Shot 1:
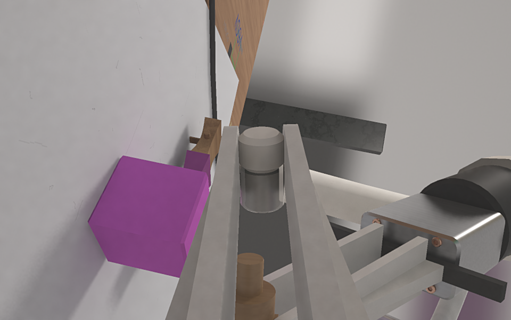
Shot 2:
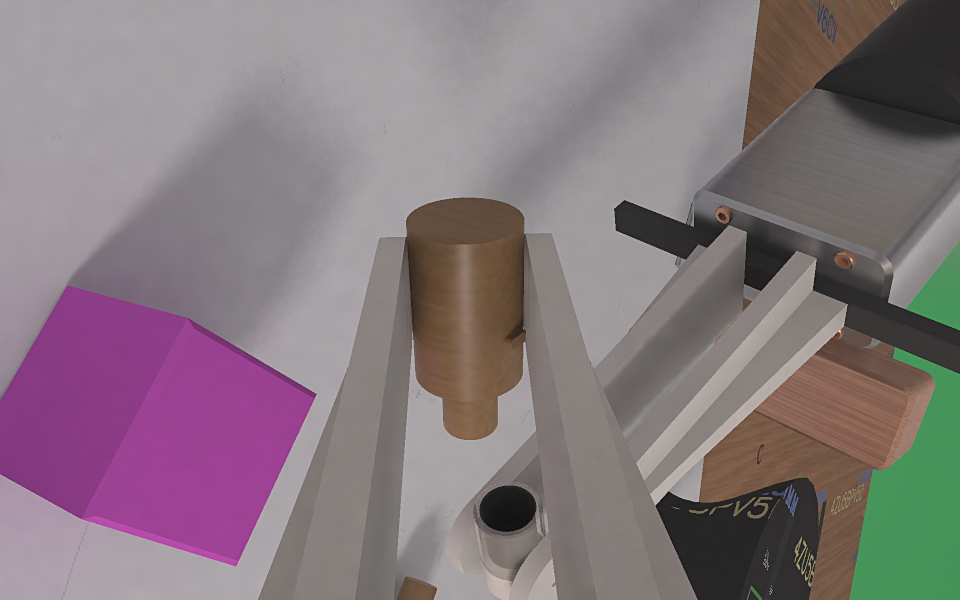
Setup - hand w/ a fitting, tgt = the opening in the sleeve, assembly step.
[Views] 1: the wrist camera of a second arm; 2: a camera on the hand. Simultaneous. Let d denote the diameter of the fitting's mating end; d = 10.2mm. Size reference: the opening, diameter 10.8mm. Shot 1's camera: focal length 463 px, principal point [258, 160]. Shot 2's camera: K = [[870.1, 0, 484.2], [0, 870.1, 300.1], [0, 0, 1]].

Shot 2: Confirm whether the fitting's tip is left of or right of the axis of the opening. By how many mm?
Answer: left, 4.7 mm
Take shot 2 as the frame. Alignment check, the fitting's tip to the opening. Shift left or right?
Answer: right
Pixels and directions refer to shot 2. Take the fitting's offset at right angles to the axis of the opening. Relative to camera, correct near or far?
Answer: Near
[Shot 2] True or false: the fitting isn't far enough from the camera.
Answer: False
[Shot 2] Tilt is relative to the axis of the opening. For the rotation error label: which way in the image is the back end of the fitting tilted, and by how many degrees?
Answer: Right, 6.0°
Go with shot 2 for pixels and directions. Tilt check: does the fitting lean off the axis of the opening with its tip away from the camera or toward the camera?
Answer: toward
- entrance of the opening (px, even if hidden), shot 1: [262, 202]
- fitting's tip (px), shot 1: [249, 258]
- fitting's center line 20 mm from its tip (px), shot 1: [247, 310]
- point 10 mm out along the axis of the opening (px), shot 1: [263, 229]
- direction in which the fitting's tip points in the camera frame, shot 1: [0.04, -0.98, -0.22]
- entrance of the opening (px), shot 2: [507, 508]
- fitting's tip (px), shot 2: [470, 424]
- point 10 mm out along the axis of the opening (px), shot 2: [503, 475]
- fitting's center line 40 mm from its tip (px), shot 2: [465, 226]
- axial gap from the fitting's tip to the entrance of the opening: 22.8 mm
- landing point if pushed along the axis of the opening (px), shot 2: [483, 501]
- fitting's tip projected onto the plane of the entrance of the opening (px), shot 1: [247, 200]
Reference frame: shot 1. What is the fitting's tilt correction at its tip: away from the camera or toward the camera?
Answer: The tip needs 10.6° toward the camera.
